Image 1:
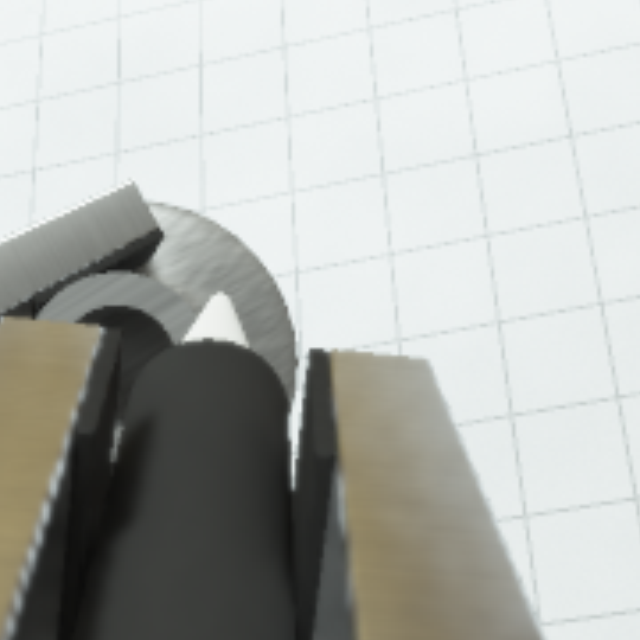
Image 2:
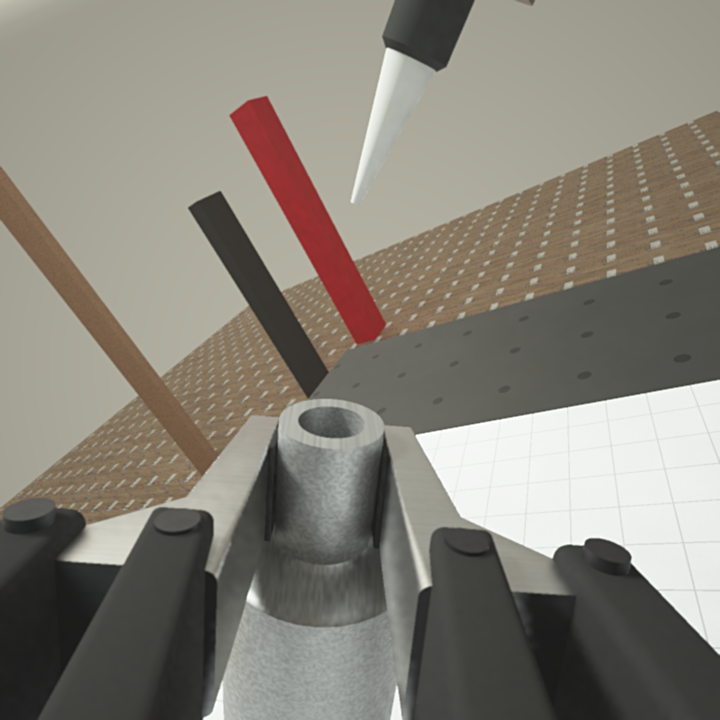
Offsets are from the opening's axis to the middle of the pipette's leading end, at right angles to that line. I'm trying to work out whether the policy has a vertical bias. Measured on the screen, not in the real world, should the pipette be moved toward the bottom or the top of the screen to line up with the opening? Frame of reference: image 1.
Bottom

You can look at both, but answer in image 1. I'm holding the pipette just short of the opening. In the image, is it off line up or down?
up

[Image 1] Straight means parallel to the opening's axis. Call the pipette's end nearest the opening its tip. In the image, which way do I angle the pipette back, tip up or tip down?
Tip down

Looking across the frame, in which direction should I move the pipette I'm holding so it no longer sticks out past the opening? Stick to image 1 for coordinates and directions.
To the left.

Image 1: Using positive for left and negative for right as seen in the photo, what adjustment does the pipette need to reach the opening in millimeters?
+10.3 mm
